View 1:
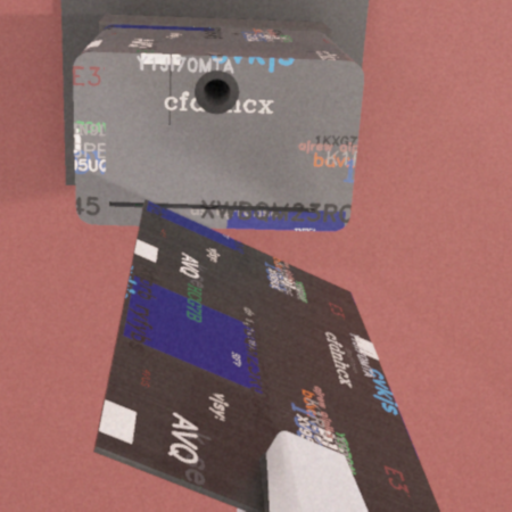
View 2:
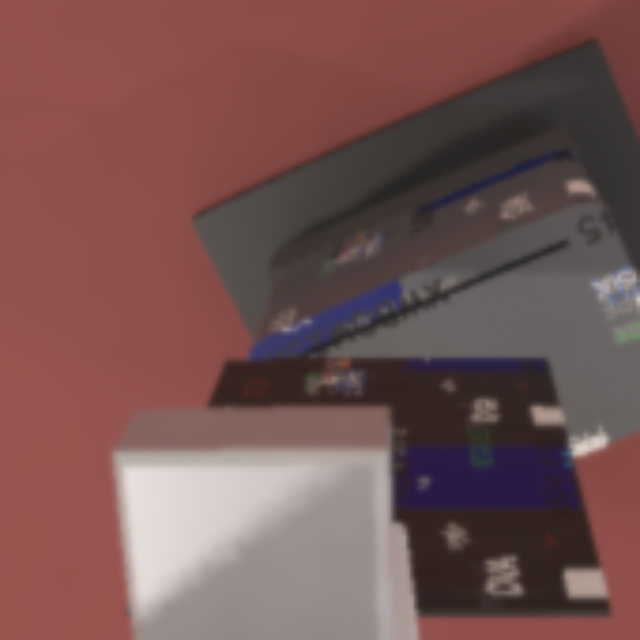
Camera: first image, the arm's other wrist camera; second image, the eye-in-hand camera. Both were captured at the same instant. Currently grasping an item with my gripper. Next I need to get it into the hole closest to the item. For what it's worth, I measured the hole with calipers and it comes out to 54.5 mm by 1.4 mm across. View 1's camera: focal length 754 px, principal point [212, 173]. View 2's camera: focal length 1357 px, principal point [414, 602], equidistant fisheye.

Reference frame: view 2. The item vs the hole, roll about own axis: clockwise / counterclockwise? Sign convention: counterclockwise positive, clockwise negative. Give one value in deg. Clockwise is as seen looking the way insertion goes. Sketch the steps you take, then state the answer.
Across its tip, its midline runs from [234, 361] to [539, 360]
Matched to the hole, that would run from [250, 418] to [527, 300]
So it's rolled about 24° clockwise
Answer: -24
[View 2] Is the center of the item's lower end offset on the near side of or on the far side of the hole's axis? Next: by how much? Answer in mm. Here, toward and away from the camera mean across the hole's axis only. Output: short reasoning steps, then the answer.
View 2: tip at [386, 359], hole at [432, 299]
View 1: tip at [249, 247], hole at [212, 207]
Let g be the gap along the axis, d the offset away from view 2's camera, and s the offset to the right in view 2
s ≈ -7.6 mm
In view 2 it looks 10.0 mm out along the axis: 0.28 g + 0.96 d + 0.05 s = 10.0
In view 1 it looks 9.8 mm out along the axis: 0.36 g - 0.8 d - 0.47 s = 9.8
Solving: g = 25.1 mm, d = 3.5 mm
Answer: 3.5 mm to the far side
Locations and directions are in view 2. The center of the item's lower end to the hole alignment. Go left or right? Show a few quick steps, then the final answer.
Tip at [386, 359], hole at [432, 299]
Gap along the axis ≈ 25.1 mm
Pushed straight in, it lands at [390, 315]
Its miss has a component of 41.6 px left
Scale that way ≈ 5.44 px/mm
Offset = 41.6 / 5.44 = 7.6 mm
Answer: right
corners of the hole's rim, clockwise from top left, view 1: [112, 201], [311, 207], [311, 212], [112, 206]
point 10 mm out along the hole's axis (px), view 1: [212, 221]
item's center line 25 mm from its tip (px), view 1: [257, 298]
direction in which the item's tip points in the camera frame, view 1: [-0.02, -0.32, 0.95]
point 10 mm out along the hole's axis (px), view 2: [432, 315]
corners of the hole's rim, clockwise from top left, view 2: [301, 351], [563, 240], [566, 247], [305, 358]
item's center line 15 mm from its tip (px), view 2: [384, 390]
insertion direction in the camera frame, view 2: [0.01, -0.49, 0.87]
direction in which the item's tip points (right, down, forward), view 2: [0.01, -0.49, 0.87]
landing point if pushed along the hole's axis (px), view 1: [243, 208]
